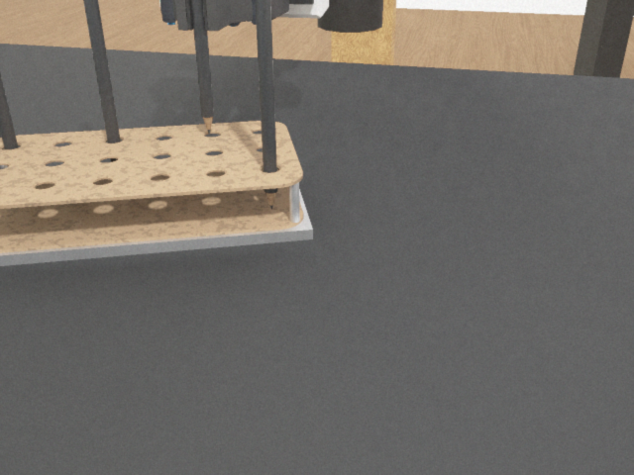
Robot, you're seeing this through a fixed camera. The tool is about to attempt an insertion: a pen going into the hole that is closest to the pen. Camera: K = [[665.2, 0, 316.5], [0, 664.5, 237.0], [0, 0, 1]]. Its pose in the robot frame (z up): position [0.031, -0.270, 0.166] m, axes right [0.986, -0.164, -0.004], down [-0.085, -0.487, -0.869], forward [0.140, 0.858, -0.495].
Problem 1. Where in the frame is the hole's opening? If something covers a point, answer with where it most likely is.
(212, 133)

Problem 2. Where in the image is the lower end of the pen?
(209, 133)

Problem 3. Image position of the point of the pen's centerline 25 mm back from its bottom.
(205, 90)

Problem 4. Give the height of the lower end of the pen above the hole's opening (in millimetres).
1.2

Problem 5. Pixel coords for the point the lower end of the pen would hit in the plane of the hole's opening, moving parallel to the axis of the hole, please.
(209, 135)

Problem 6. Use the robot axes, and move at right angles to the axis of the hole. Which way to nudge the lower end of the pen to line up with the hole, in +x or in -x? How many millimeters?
1.7 mm +x

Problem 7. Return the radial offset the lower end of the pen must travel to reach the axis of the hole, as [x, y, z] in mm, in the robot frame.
[1.7, 2.4, 0.0]

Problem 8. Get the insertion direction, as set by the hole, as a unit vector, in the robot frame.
[0.00, 0.00, -1.00]

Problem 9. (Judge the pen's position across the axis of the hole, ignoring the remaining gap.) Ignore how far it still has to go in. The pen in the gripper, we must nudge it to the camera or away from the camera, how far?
Away from the camera, 2.4 mm.

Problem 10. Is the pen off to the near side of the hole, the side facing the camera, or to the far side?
near

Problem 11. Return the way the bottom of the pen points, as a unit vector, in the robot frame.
[0.00, 0.01, -1.00]

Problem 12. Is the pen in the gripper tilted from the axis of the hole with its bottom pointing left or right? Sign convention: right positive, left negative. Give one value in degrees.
0

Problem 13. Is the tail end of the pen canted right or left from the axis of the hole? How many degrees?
0°

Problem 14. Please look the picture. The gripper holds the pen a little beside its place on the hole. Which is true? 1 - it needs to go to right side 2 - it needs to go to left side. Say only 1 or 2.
1

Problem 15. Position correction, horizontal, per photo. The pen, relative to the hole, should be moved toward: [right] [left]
Right

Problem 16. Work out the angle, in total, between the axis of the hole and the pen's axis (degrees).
0
